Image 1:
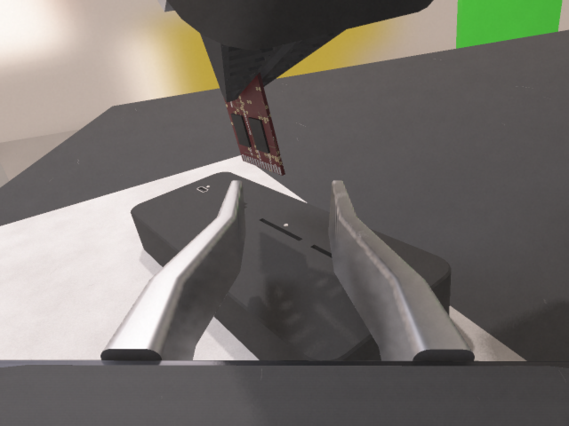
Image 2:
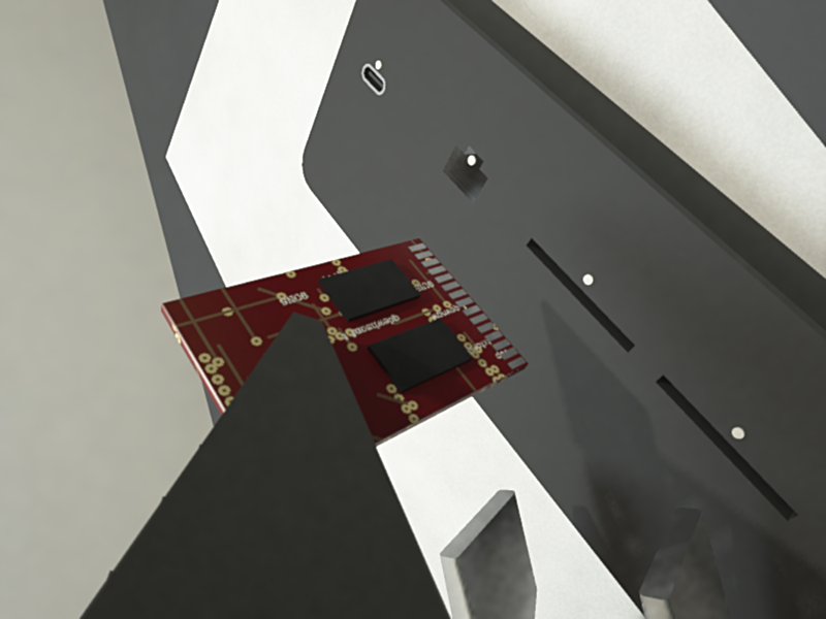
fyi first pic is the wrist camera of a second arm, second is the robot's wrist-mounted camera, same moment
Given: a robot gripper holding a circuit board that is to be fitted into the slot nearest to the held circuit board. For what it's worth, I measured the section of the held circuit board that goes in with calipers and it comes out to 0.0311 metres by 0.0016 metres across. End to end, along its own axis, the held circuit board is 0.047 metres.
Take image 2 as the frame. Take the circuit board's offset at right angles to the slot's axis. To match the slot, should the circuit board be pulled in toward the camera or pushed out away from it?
Pulled in

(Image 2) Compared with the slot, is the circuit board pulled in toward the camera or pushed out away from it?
Pushed out

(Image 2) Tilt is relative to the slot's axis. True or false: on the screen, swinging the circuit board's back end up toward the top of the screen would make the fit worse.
False

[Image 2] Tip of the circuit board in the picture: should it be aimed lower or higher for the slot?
lower

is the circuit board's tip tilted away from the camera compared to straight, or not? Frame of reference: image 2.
no

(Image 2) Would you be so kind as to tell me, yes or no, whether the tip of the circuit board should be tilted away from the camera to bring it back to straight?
Yes

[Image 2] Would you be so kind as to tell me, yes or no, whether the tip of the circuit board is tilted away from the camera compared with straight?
No

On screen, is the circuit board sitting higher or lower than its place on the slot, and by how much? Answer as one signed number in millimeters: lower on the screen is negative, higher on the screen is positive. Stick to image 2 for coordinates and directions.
+4.5 mm

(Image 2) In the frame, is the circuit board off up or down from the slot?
up

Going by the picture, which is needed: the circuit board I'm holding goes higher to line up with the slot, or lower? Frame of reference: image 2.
lower
